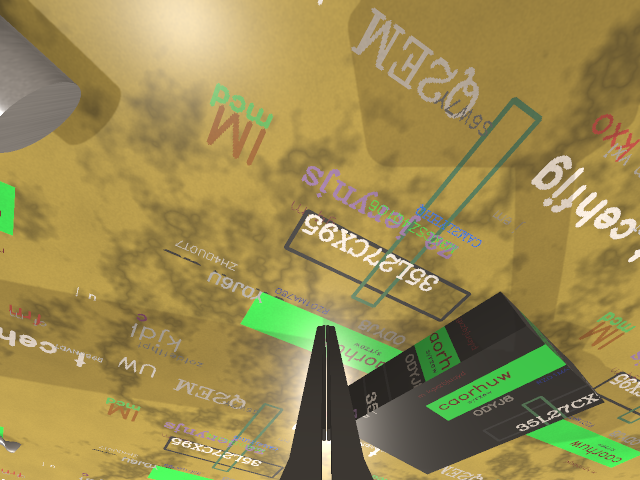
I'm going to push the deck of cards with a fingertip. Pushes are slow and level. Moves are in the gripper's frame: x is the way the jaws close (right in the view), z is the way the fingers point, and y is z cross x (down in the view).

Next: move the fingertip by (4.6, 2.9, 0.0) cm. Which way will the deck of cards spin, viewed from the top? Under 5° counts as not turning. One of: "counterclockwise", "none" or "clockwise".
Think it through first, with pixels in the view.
The push goes from (325, 330) to (432, 378).
In the view, it goes mostly right.
The center of mass is at (458, 396). Projected to the push's height, it's at (455, 387).
The push's line passes through the center of mass.
Pushing right, through the center of mass, slides it with almost no turn.
Answer: none

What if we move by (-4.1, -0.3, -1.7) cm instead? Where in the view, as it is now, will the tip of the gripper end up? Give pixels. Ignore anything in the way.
(205, 361)
